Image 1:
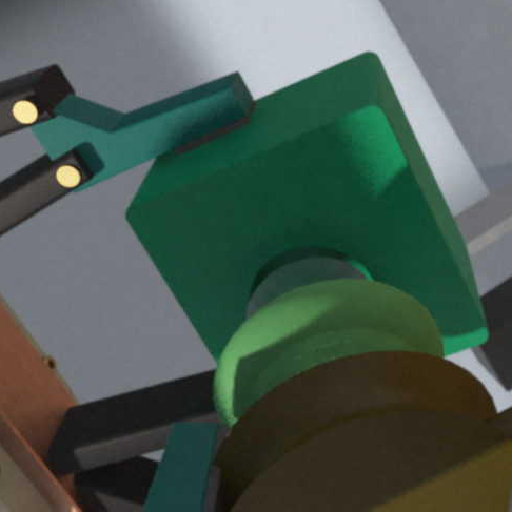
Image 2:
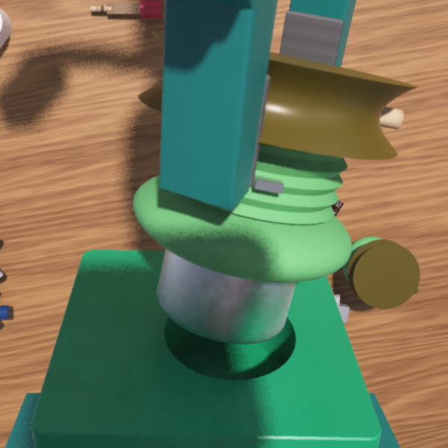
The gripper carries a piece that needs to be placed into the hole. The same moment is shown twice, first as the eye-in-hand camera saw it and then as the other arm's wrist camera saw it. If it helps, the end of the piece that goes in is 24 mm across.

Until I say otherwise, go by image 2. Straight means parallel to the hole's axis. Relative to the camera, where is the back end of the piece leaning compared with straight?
Away from the camera

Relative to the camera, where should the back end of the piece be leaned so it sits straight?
Toward the camera

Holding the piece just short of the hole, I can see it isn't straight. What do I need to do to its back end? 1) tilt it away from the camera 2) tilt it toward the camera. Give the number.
2

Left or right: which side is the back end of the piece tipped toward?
Right

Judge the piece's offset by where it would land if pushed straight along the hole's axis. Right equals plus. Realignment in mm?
2.1 mm

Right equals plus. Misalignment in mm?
-2.1 mm
